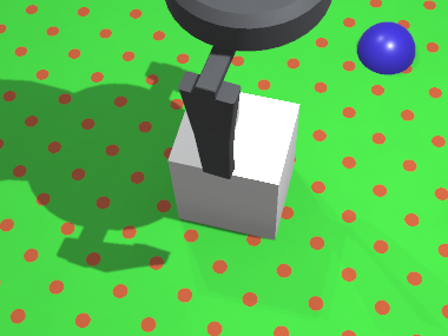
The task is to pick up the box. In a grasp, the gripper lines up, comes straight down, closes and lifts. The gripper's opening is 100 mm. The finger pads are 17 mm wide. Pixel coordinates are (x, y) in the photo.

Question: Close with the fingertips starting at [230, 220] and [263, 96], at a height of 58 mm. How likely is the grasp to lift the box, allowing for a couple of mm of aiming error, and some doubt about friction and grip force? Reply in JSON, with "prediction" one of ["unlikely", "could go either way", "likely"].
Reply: {"prediction": "likely"}
